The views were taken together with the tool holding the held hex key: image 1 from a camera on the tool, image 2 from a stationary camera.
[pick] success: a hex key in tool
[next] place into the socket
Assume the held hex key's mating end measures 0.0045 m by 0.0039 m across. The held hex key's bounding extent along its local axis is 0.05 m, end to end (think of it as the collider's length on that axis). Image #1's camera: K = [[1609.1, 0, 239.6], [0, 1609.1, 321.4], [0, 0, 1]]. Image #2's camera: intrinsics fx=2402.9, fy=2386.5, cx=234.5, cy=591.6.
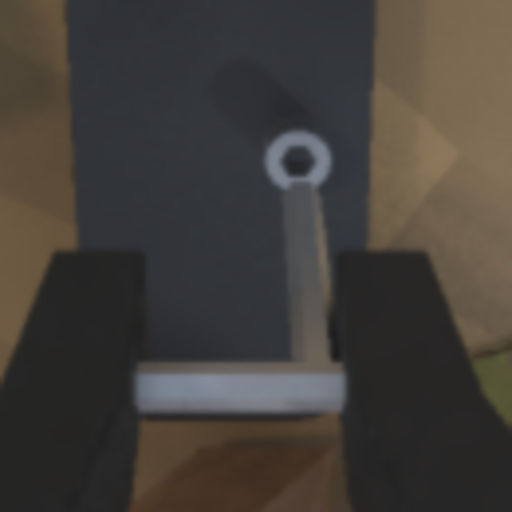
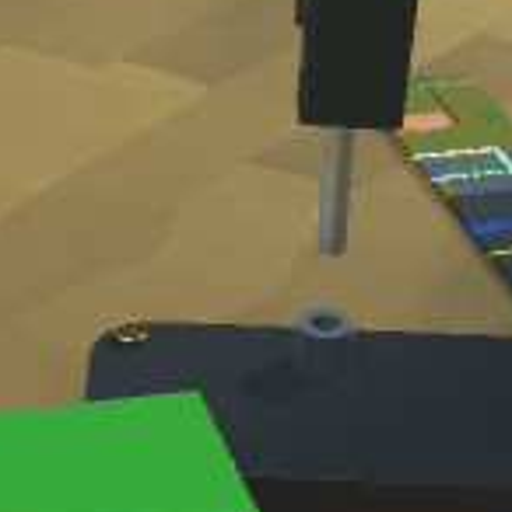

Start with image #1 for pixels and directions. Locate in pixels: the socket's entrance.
(298, 161)
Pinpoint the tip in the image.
(301, 195)
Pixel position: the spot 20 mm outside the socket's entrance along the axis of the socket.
(303, 224)
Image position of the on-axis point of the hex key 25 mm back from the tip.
(309, 282)
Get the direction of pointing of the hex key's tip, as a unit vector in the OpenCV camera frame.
[0.00, -0.44, 0.90]
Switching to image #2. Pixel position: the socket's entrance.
(325, 322)
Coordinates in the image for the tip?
(330, 250)
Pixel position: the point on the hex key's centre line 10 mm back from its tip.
(335, 183)
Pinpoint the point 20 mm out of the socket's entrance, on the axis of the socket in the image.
(335, 192)
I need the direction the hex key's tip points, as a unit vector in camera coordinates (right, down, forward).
[-0.04, 0.80, 0.60]
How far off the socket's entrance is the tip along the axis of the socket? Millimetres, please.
11.3 mm
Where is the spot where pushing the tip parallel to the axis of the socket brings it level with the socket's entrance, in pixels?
(324, 322)
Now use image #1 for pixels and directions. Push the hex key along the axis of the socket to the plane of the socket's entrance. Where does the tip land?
(298, 161)
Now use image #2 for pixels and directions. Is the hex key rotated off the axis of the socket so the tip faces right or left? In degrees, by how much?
right, 0.4 degrees
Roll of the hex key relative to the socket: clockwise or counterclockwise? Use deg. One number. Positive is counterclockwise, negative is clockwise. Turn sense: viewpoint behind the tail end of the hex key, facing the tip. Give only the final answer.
0.0
